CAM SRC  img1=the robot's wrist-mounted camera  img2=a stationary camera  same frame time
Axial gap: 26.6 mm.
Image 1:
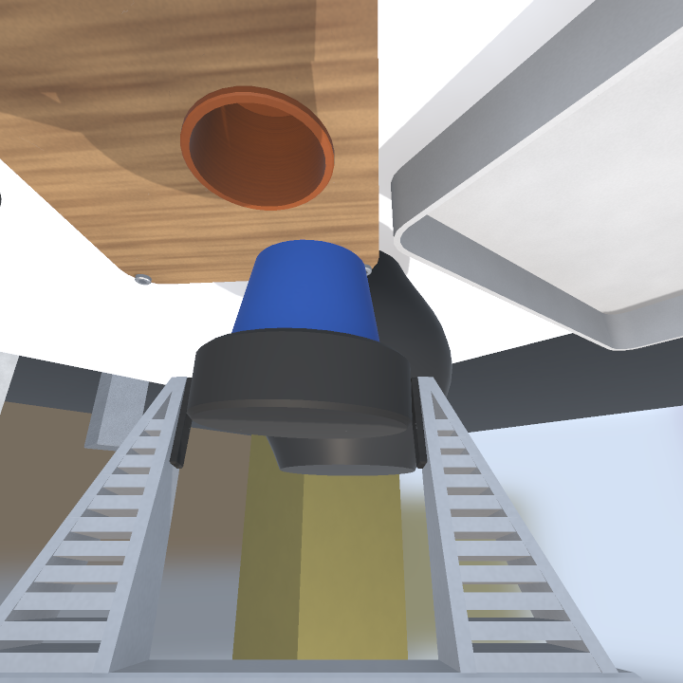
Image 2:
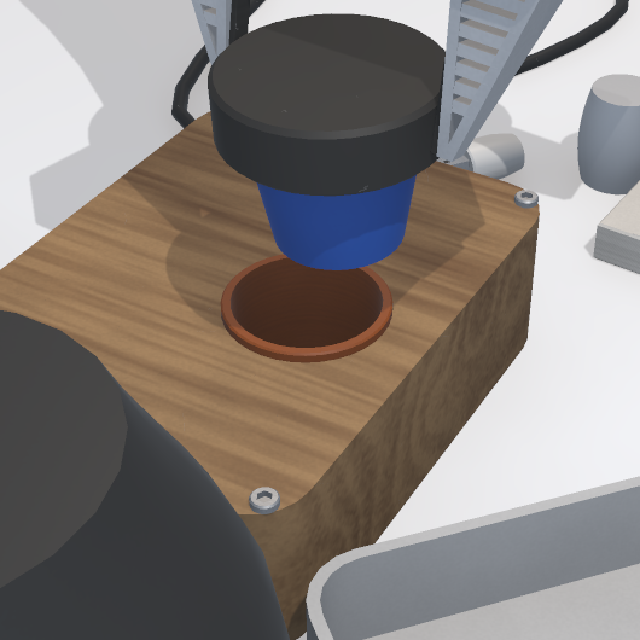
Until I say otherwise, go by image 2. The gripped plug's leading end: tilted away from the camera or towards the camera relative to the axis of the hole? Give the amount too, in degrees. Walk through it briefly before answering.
If it were straight, the gripped plug would be seen about 56° from end-on
It's seen about 55° from end-on
Its back end leans 56 - 55 = 1° towards the camera, so its leading end points away from the camera
So: 1° away
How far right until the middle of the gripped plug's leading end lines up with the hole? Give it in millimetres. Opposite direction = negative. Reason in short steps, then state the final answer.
Leading end at (339, 231), hole at (306, 300)
Gap along the axis ≈ 26.6 mm
Pushed straight in, it lands at (339, 337)
Its miss has a component of 32.4 px right
Scale that way ≈ 4.77 px/mm
Offset = 32.4 / 4.77 = 6.8 mm
So: -6.8
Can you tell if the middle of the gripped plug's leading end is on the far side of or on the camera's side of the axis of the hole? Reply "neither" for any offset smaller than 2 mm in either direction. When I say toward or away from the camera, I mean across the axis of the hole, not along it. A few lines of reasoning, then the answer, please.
Image 2: leading end at (339, 231), hole at (306, 300)
Image 1: leading end at (310, 270), hole at (259, 162)
Let g be the gap along the axis, d the offset away from image 2's camera, and s the offset to the right in image 2
s ≈ 6.8 mm
In image 2 it looks 13.4 mm out along the axis: 0.8 g + 0.6 d - 0.01 s = 13.4
In image 1 it looks 21.1 mm out along the axis: 0.72 g - 0.44 d - 0.54 s = 21.1
Solving: g = 26.5 mm, d = -12.9 mm
So: Camera's side
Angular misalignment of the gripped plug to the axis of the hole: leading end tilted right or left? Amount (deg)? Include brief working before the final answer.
Leading end at (339, 231)
30 mm back along its center line: (332, 97)
If it were straight, that would be at (339, 95)
The difference has a component of 7.0 px left
At about 5.47 px/mm, that's 7.0 / 5.47 = 1.3 mm
Its back end leans asin(1.3 / 30) = 2° that way, so its leading end points right
So: 2° right
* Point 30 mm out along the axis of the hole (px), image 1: (247, 268)
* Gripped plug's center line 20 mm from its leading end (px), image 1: (305, 352)
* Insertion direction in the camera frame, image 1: [0.01, -0.92, 0.39]
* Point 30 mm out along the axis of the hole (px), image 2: (304, 180)
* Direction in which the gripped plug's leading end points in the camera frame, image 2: [0.01, 0.77, 0.64]
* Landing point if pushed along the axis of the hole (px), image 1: (314, 181)
